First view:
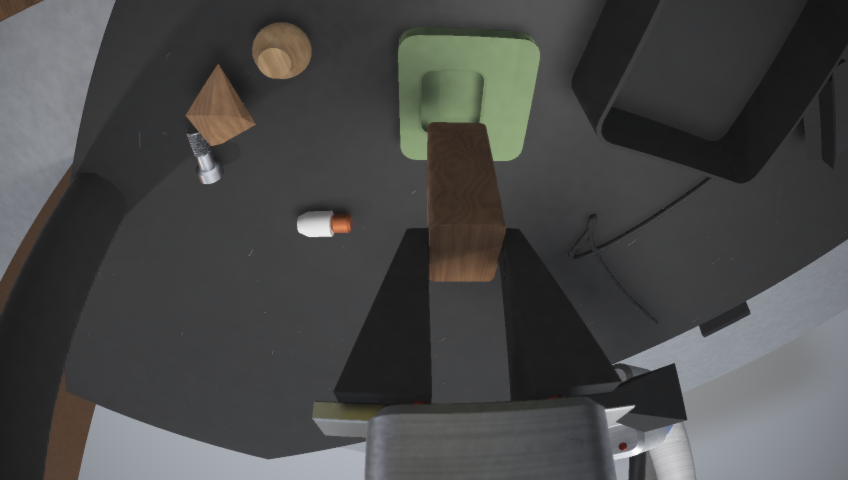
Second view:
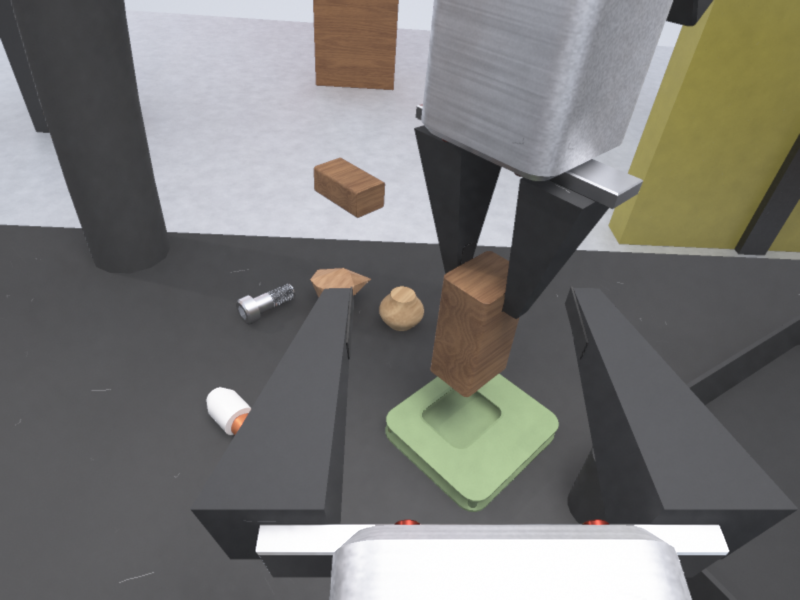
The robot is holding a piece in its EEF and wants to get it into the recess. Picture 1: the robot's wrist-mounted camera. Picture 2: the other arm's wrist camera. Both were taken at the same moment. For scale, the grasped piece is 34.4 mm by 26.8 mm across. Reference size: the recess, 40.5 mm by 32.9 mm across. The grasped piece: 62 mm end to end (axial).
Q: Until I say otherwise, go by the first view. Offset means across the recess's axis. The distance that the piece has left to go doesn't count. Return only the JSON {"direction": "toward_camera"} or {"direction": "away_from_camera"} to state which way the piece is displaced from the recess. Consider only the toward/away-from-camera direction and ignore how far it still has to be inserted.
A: {"direction": "away_from_camera"}
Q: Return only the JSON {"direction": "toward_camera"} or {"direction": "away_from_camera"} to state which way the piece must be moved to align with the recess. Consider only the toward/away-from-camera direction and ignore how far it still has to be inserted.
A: {"direction": "toward_camera"}
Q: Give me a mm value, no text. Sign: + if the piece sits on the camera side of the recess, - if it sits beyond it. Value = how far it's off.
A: -2.2
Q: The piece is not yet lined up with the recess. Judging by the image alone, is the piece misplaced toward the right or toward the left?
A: Toward the left
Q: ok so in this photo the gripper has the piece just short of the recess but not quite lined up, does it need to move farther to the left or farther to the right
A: farther to the right
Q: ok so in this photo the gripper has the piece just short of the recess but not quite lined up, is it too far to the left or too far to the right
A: too far to the left
